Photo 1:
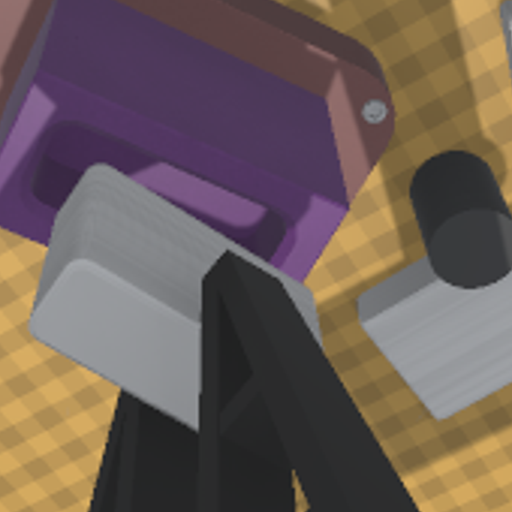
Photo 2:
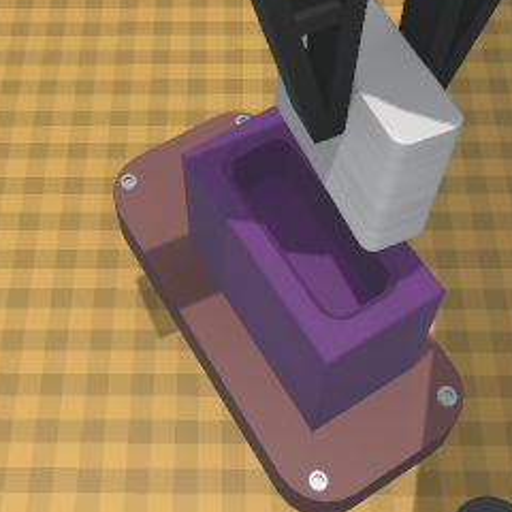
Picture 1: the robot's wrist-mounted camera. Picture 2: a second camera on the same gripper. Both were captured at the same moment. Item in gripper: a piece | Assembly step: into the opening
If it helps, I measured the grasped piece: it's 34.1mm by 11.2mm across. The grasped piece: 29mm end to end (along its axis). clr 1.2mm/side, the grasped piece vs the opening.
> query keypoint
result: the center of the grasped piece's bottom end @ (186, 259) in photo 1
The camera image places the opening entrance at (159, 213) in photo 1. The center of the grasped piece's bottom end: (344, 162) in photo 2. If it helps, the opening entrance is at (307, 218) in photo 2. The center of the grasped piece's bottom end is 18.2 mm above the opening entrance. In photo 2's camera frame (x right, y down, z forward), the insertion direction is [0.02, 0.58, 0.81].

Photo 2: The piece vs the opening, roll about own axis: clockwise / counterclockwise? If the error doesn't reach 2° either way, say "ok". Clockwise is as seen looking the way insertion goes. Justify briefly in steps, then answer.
Across its leading end, its midline runs from (318, 171) to (369, 153)
Matched to the opening, that would run from (320, 174) to (367, 150)
So it's rolled about 8° clockwise
Final answer: Clockwise
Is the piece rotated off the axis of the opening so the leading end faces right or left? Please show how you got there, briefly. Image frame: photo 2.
Leading end at (344, 162)
20 mm back along its center line: (362, 84)
If it were straight, that would be at (356, 93)
The difference has a component of 5.2 px right
At about 6.8 px/mm, that's 5.2 / 6.8 = 0.8 mm
Its tail end leans asin(0.8 / 20) = 2° that way, so its leading end points left
Final answer: Left
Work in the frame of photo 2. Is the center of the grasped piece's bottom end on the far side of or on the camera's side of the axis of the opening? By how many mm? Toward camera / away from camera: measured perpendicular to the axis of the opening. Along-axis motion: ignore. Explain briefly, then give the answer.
Photo 2: leading end at (344, 162), opening at (307, 218)
Photo 1: leading end at (186, 259), opening at (159, 213)
Let g be the gap along the axis, d the offset away from photo 2's camera, and s the offset to the right in photo 2
s ≈ 5.0 mm
In photo 2 it looks 9.8 mm out along the axis: 0.47 g + 0.88 d - 0.03 s = 9.8
In photo 1 it looks 5.6 mm out along the axis: 0.48 g - 0.79 d - 0.38 s = 5.6
Solving: g = 18.2 mm, d = 1.6 mm
Final answer: Far side, 1.6 mm
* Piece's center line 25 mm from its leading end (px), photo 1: (184, 356)
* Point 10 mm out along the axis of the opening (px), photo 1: (157, 249)
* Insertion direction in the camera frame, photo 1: [0.00, -0.50, 0.87]
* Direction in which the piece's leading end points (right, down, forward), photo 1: [0.00, -0.41, 0.91]
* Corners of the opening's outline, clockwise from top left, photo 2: (222, 161), (282, 129), (398, 280), (334, 319)
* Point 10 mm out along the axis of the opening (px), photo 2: (310, 191)
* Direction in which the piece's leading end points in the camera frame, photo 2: [-0.03, 0.64, 0.76]
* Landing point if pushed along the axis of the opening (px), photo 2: (335, 214)
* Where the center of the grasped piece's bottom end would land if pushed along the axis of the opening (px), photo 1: (187, 191)
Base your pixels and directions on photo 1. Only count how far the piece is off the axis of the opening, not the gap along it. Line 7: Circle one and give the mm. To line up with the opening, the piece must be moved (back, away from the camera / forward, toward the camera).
Back, away from the camera, 3.6 mm
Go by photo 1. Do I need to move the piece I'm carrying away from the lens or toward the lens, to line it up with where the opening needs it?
I need to move it away from the lens.
